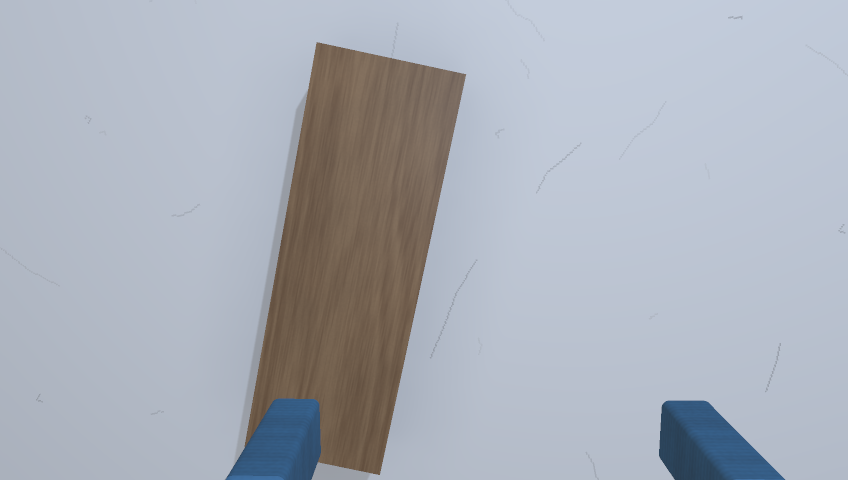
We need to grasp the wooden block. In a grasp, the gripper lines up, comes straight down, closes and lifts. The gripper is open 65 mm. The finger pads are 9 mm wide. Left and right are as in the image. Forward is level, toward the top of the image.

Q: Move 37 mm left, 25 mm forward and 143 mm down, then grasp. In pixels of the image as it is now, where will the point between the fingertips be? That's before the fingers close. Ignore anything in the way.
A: (368, 210)

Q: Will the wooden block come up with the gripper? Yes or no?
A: Yes

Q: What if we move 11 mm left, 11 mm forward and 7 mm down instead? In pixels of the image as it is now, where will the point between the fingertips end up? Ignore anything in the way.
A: (430, 362)

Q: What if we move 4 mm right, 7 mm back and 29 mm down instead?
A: (496, 401)

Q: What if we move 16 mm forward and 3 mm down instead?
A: (489, 345)

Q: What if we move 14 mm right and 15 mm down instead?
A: (551, 399)

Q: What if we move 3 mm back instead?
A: (488, 443)

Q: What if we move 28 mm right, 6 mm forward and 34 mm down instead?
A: (597, 345)
